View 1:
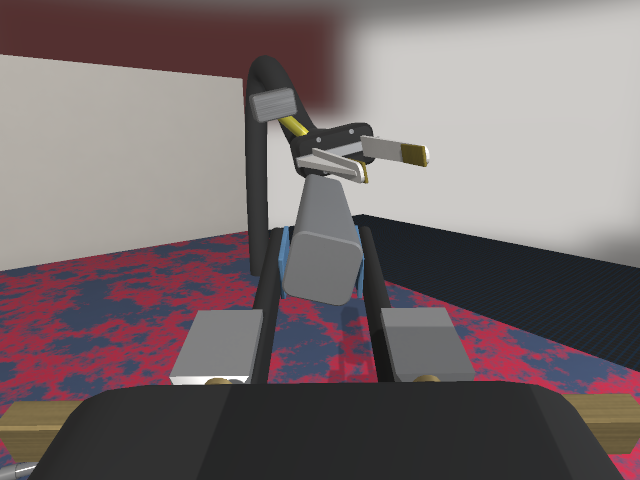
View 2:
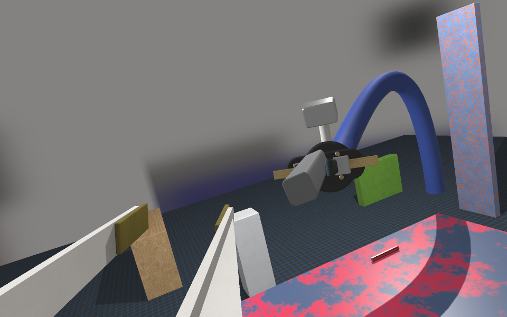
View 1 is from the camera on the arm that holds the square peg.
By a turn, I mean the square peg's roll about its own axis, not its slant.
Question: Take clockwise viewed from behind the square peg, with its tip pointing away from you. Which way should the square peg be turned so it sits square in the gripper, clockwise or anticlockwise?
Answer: anticlockwise
